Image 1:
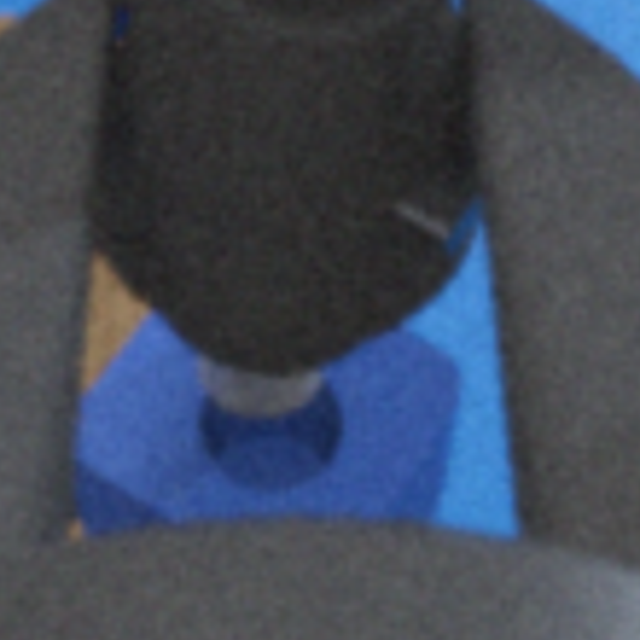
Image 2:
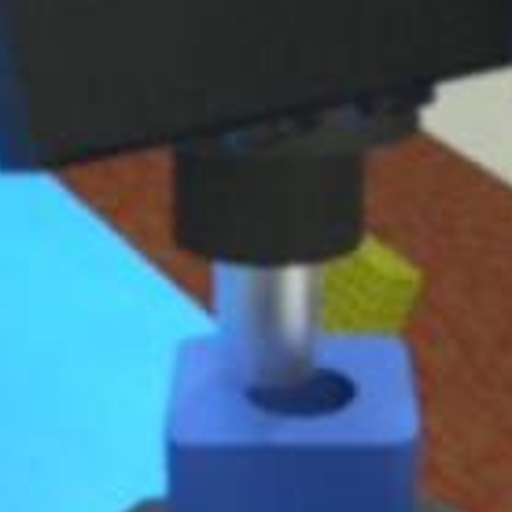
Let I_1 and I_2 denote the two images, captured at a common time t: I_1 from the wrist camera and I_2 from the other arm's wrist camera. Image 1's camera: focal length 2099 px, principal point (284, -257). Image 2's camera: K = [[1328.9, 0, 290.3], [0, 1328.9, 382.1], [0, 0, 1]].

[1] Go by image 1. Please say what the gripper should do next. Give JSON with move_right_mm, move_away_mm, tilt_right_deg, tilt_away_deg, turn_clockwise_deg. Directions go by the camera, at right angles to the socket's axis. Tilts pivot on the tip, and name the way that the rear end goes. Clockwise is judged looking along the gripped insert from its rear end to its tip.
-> {"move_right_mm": 1.2, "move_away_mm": -5.3, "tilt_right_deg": -3, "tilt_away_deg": -2, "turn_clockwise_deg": 0}
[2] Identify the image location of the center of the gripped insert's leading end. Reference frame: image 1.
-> (259, 359)
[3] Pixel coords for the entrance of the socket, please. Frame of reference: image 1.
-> (271, 422)
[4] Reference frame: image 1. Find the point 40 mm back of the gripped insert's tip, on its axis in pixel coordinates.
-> (293, 68)
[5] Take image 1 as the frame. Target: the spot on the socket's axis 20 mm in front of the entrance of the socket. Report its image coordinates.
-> (275, 301)
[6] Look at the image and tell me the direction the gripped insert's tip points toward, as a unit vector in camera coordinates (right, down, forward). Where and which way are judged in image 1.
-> [-0.07, 0.71, 0.70]
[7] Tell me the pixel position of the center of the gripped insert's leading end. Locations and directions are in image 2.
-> (266, 369)
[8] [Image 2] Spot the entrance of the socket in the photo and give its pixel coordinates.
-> (301, 390)
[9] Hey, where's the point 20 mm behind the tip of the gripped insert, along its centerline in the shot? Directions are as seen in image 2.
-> (268, 189)
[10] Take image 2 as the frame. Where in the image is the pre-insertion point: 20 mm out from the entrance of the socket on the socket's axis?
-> (302, 211)
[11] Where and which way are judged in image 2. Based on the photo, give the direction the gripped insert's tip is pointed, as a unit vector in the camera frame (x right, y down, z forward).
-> [-0.02, 0.91, 0.42]
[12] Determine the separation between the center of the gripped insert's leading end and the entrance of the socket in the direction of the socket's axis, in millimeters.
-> 0.5 mm
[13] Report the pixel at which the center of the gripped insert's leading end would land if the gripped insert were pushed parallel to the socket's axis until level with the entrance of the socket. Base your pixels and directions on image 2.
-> (266, 373)
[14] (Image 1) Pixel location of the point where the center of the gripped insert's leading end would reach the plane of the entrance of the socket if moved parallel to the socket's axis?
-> (259, 362)
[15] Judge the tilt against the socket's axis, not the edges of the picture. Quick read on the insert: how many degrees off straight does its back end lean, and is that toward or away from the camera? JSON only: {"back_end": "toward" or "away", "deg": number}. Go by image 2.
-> {"back_end": "away", "deg": 3}
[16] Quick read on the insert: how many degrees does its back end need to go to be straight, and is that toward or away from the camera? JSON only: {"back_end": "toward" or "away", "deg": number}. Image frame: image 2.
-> {"back_end": "toward", "deg": 3}
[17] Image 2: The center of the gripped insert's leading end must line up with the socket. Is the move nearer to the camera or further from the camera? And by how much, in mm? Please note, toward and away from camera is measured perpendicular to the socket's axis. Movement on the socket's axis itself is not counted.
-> nearer, 3.9 mm
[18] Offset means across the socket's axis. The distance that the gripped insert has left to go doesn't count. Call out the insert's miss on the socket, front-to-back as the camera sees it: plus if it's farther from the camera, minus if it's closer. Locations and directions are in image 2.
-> +3.9 mm
